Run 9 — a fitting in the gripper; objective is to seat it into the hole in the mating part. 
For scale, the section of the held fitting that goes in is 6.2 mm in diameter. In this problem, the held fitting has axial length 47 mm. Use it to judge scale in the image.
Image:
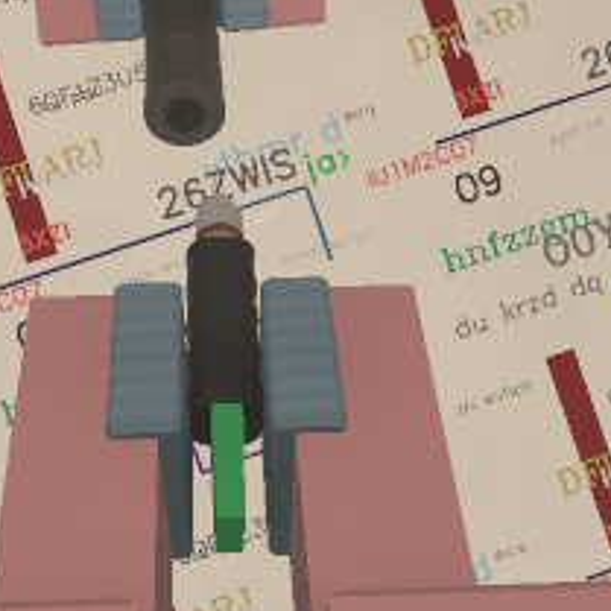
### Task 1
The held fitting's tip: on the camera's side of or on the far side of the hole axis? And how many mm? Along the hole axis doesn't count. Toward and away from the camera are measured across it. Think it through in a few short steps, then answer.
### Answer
Tip at (218, 201), hole at (184, 116)
Gap along the axis ≈ 19.5 mm
Pushed straight in, it lands at (211, 112)
Its miss has a component of 2.7 px towards the camera
Scale that way ≈ 5.44 px/mm
Offset = 2.7 / 5.44 = 0.5 mm
Answer: 0.5 mm to the camera's side
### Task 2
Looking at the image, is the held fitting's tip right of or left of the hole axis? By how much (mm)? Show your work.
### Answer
Tip at (218, 201), hole at (184, 116)
Gap along the axis ≈ 19.5 mm
Pushed straight in, it lands at (211, 112)
Its miss has a component of 27.0 px right
Scale that way ≈ 6.81 px/mm
Offset = 27.0 / 6.81 = 4.0 mm
Answer: 4.0 mm right
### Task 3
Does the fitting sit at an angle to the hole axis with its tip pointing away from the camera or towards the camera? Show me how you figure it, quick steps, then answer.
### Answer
If it were straight, the fitting would be seen about 42° from end-on
It's seen about 45° from end-on
Its back end leans 45 - 42 = 3° away from the camera, so its tip points towards the camera
Answer: Towards
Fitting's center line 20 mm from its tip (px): (222, 320)
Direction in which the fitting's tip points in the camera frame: [-0.02, -0.71, 0.71]
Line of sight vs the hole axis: 37 deg
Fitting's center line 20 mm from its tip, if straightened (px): (226, 315)
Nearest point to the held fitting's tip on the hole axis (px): (188, 205)
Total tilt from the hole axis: 3 deg
